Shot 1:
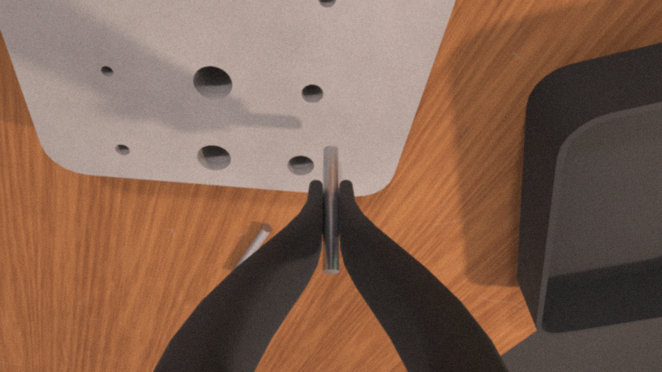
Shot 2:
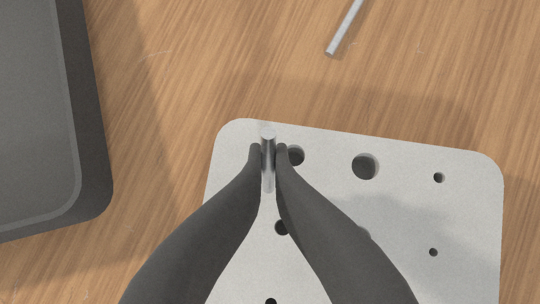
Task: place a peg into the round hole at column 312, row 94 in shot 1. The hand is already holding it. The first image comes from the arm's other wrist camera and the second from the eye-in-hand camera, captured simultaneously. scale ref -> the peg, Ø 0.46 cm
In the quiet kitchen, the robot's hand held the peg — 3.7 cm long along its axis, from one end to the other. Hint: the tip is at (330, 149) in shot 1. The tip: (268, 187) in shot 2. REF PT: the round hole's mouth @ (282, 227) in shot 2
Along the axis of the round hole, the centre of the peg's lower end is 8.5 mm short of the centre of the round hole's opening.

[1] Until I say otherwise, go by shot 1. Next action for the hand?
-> Tilt the peg's rear end 3° to the right and 19° nearer to the camera, pivoting on its tip. Shift the peg 4.7 mm to the left and 14.2 mm nearer to the camera. Then guide it straight in.
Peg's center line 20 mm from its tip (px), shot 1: (330, 210)
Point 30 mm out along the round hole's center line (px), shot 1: (314, 162)
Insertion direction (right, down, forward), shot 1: [-0.05, -0.70, 0.71]
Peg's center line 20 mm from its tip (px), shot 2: (268, 161)
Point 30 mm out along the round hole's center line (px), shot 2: (281, 226)
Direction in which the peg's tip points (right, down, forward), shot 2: [0.00, 0.51, 0.86]
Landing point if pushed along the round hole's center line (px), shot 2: (269, 190)
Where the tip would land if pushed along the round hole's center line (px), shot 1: (329, 132)

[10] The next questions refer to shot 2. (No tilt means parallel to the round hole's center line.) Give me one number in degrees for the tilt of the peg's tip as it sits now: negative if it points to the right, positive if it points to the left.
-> +3°

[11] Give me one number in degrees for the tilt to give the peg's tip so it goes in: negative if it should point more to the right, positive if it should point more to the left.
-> -3°
